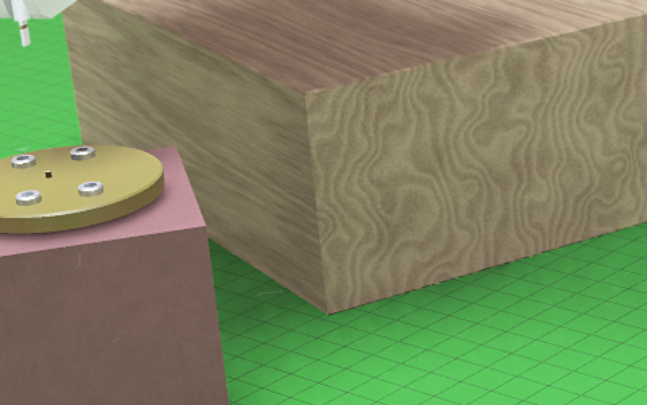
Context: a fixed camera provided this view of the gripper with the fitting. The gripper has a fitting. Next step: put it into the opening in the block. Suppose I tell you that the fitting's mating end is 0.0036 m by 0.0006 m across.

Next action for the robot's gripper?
Swing the fitting's rear end 8 deg nearer to the camera, pivoting on its tip. Turn it 16 deg anticlockwise, as seen from its rear end. Shift the fitting 8 mm nearer to the camera. Then guide it straight in.

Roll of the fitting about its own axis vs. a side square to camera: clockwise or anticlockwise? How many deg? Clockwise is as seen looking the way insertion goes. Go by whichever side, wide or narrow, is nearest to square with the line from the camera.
Hard to tell from this view: somewhere between 19 deg clockwise and 14 deg anticlockwise. I'd look again from closer, or from another side.
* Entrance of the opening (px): (48, 174)
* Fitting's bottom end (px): (26, 45)
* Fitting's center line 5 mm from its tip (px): (22, 18)
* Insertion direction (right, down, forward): [0.08, 0.90, 0.43]
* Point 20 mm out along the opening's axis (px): (31, 72)
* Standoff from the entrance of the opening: 23 mm
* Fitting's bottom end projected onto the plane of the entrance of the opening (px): (45, 162)
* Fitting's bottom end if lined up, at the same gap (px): (28, 55)
